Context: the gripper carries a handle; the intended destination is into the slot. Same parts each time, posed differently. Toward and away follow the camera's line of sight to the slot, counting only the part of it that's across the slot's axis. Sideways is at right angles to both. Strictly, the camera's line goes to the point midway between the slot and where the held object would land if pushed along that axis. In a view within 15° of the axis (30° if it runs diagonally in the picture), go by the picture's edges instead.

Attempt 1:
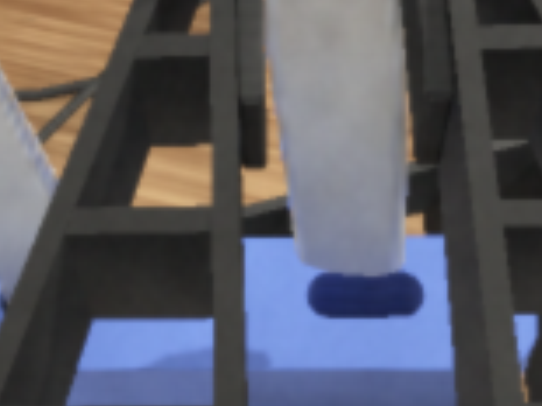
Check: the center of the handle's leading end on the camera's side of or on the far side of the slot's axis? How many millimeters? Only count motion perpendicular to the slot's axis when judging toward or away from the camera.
camera's side, 0.9 mm
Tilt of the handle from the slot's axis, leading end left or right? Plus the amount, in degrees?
right, 2.0°
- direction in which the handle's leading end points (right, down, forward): [0.13, 0.52, 0.84]

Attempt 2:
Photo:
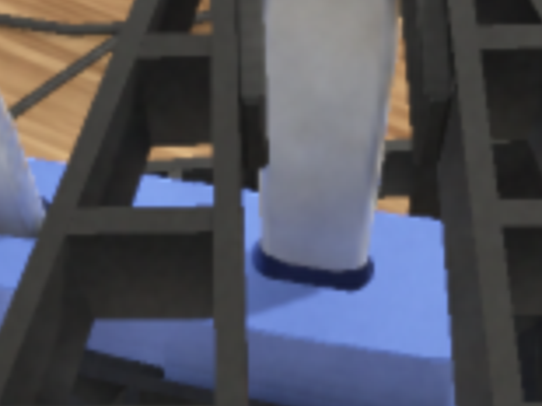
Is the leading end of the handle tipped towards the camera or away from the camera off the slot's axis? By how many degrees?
away, 0.3°
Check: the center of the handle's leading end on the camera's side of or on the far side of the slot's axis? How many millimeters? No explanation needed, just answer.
far side, 0.2 mm
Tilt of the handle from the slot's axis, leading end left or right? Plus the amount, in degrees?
left, 0.3°
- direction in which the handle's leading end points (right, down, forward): [0.07, 0.51, 0.86]

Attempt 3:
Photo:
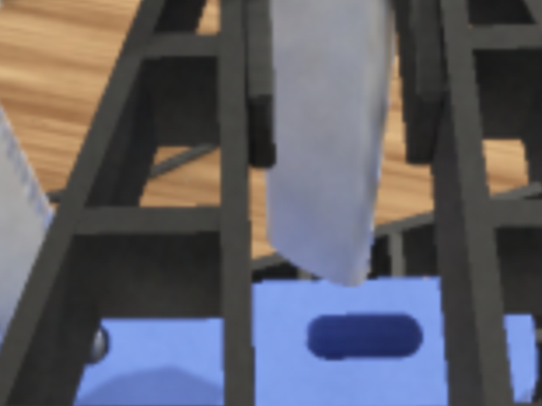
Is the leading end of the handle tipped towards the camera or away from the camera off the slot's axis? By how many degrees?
away, 4.9°
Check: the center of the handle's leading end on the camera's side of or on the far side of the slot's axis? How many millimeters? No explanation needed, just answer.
far side, 2.8 mm
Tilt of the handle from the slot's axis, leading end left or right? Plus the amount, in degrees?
left, 2.4°
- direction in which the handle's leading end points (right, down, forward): [0.07, 0.52, 0.85]

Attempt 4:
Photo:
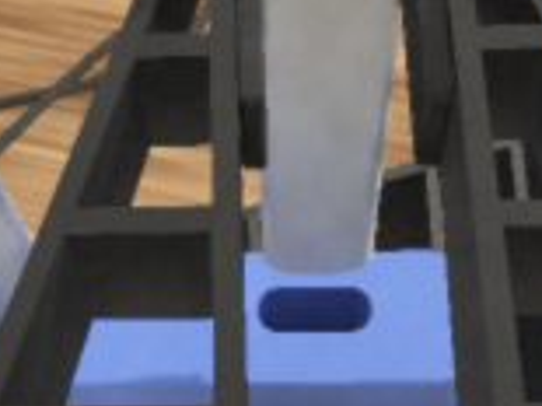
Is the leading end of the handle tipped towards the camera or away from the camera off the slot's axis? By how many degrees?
0.0°
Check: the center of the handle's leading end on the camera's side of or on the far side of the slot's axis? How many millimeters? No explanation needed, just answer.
0.0 mm
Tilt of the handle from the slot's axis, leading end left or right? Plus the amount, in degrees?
0.0°
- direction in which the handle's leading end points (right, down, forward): [0.07, 0.52, 0.85]

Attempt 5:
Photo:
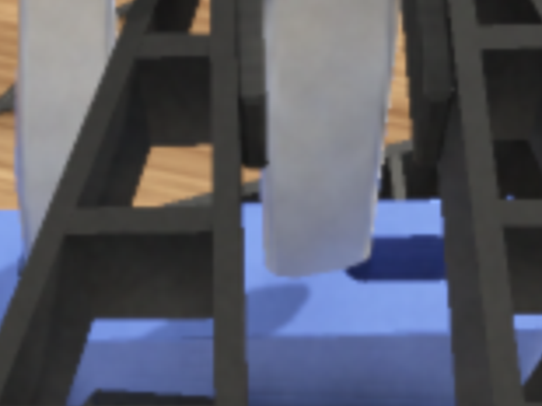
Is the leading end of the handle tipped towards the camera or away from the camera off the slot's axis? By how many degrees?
away, 4.4°
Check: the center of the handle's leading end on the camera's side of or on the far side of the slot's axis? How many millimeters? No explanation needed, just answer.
camera's side, 6.1 mm
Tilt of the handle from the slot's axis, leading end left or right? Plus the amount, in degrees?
right, 3.8°
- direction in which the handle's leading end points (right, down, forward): [0.07, 0.52, 0.85]
